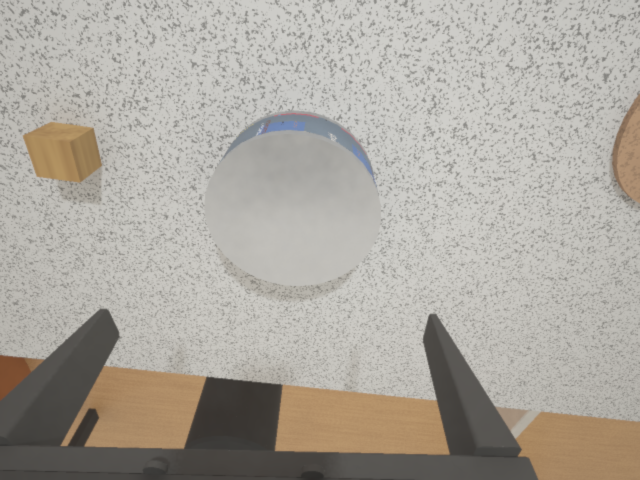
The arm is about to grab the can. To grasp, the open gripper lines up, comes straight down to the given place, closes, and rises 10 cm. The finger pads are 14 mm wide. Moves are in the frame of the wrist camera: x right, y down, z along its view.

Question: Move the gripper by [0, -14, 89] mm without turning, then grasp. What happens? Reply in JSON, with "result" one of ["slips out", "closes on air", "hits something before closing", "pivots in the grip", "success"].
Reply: {"result": "slips out"}
